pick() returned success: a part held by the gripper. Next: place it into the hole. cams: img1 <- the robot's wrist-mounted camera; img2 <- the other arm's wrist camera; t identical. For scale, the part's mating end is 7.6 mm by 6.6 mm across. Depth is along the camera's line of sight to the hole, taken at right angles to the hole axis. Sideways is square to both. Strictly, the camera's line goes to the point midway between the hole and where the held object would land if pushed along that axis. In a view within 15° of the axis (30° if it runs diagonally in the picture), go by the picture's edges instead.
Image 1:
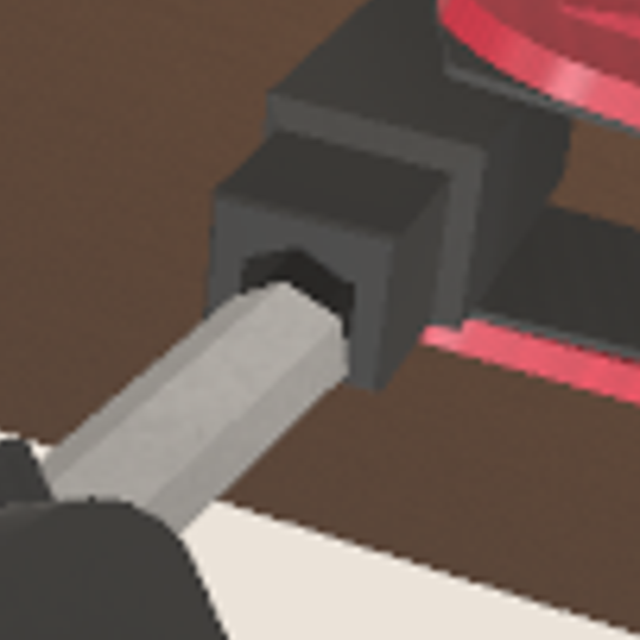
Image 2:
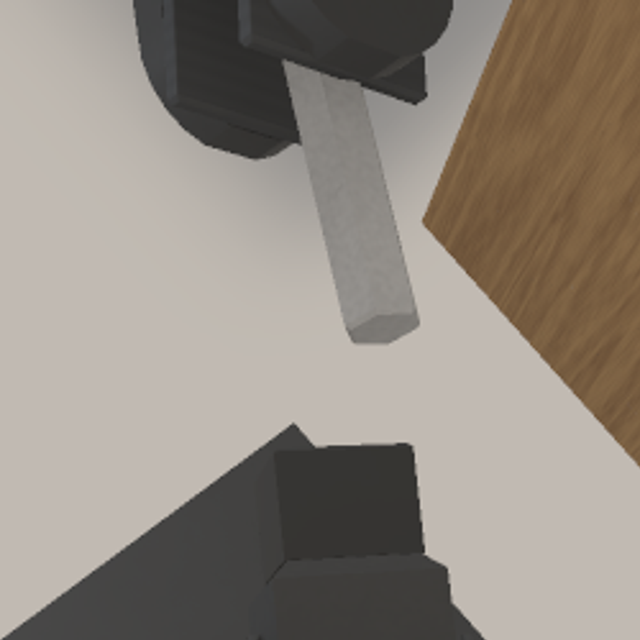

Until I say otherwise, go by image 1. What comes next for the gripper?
Swing the part's tail end 5.7° to the right and 7.9° toward the viewer, pivoting on its tip. Roll it 8.6° clockwise, as seen from its tail end. Shift the part 1.1 mm to the left and 6.4 mm away from the viewer. Then guide it straight in.
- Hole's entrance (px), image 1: (297, 297)
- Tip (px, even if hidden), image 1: (295, 330)
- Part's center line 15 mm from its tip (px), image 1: (134, 476)
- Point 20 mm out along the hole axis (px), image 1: (152, 467)
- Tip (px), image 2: (383, 329)
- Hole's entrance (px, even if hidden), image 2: (331, 461)
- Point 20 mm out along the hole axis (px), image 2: (309, 252)
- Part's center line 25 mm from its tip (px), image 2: (327, 93)
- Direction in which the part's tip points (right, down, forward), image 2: [0.23, 0.94, -0.24]
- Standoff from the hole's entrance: 11.1 mm
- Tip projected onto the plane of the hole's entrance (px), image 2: (396, 447)
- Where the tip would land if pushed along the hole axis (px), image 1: (366, 244)
